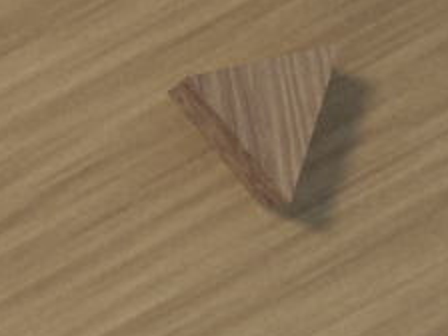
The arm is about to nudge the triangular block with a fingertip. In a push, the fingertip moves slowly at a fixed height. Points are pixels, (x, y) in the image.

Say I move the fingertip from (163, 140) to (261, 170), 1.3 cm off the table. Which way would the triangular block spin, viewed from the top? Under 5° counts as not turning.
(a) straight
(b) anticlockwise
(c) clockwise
b
